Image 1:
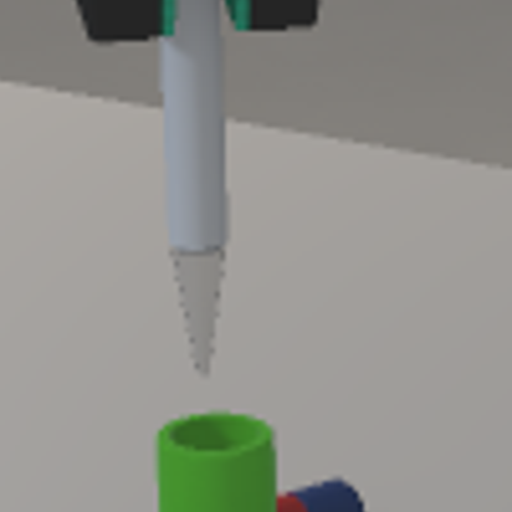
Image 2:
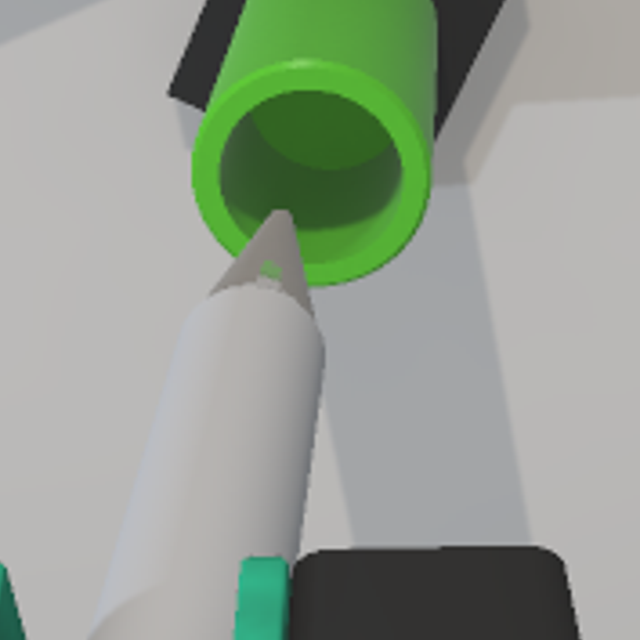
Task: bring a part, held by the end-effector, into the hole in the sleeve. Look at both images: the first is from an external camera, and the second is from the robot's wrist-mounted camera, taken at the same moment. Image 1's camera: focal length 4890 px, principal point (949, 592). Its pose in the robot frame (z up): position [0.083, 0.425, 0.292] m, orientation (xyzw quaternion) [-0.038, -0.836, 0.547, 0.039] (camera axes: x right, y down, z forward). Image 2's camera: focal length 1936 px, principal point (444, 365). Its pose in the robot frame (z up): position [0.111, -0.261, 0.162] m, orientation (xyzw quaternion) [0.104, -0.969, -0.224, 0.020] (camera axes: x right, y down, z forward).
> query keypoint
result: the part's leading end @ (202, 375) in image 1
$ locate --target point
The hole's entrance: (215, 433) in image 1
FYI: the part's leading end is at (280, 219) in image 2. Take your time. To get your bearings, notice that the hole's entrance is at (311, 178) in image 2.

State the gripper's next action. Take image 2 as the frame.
It's lined up and straight, so slide it straight in.
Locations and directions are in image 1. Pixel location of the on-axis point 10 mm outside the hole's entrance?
(212, 366)
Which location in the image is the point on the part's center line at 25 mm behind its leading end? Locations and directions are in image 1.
(196, 204)
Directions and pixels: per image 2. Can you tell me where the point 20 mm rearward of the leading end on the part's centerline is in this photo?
(251, 355)
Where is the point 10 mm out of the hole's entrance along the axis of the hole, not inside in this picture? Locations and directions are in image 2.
(299, 233)
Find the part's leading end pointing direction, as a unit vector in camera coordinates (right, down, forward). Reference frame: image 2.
[0.00, -0.44, 0.90]
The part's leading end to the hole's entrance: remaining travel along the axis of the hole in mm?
9 mm
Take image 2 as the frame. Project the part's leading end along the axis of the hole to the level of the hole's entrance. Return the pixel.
(291, 172)
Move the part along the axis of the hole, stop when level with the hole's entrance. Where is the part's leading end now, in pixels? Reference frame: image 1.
(205, 433)
